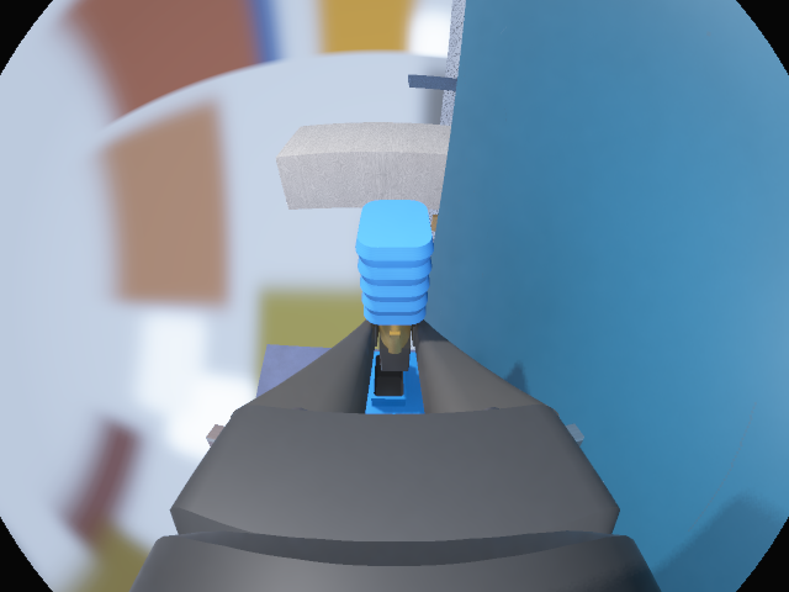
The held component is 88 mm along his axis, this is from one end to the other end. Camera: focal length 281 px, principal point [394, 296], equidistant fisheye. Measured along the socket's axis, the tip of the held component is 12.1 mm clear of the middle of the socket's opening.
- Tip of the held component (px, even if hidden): [394, 355]
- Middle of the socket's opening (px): [388, 374]
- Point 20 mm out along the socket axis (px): [389, 355]
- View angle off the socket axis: 31 deg
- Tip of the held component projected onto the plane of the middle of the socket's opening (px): [394, 366]

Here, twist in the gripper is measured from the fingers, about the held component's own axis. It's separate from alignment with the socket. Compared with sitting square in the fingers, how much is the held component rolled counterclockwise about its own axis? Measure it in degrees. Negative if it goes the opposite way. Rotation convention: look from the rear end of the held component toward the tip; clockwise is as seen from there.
0

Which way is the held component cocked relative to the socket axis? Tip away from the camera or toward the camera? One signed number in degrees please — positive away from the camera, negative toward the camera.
+5

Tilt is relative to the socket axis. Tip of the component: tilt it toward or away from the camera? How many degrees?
Toward, 5°

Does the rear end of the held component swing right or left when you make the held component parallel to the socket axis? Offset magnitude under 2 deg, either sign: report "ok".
ok

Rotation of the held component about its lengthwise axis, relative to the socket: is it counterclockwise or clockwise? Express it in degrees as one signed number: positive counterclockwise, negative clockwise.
0

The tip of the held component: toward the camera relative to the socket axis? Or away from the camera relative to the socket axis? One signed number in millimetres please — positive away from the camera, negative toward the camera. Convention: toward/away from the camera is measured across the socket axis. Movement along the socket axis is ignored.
+5.8

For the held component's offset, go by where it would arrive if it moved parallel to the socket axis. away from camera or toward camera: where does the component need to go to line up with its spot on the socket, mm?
toward camera, 5.8 mm
